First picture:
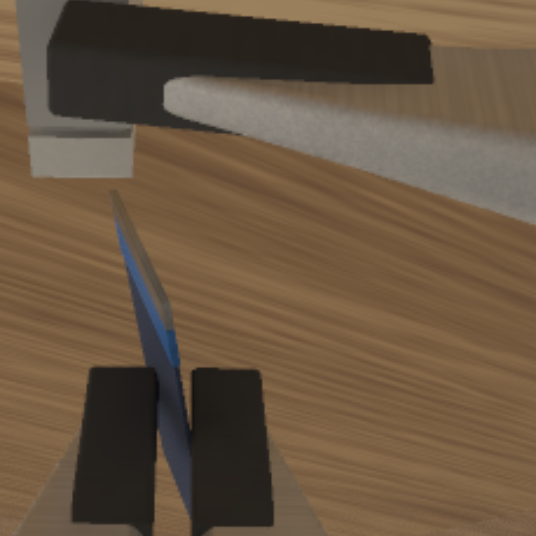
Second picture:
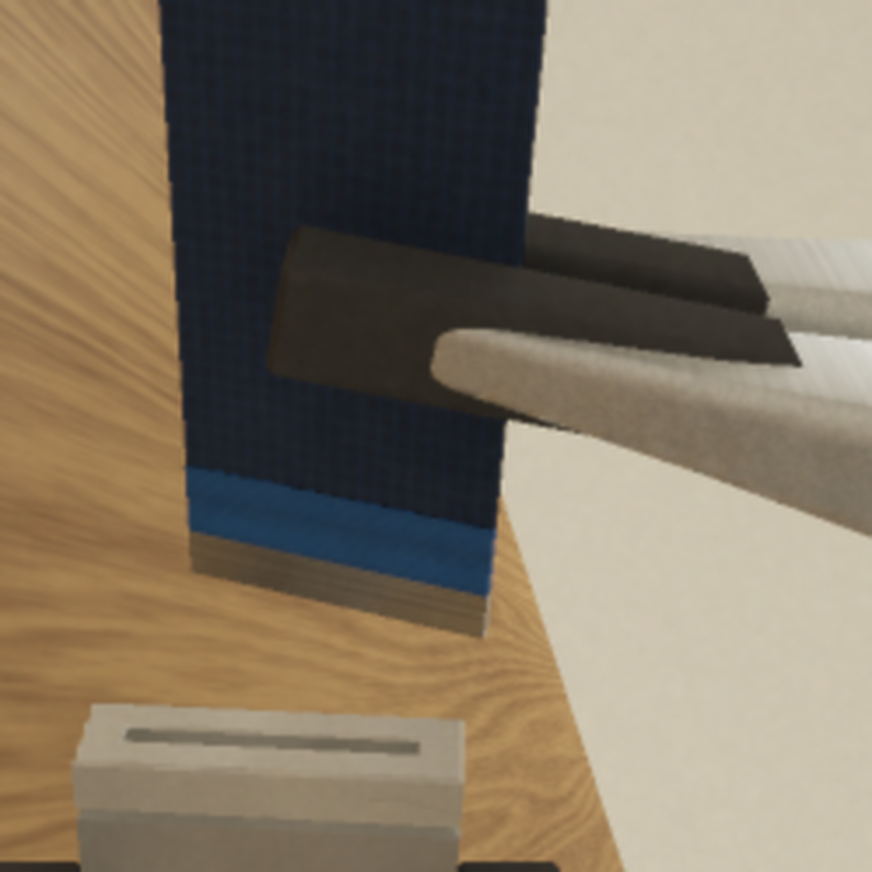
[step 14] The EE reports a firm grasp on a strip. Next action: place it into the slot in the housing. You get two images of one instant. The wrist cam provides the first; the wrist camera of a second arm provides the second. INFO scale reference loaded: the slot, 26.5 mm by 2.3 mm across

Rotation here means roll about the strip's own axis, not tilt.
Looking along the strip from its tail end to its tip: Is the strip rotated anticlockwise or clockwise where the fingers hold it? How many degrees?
17.3 degrees clockwise

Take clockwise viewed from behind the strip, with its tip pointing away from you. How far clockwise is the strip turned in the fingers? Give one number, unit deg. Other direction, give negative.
17.3
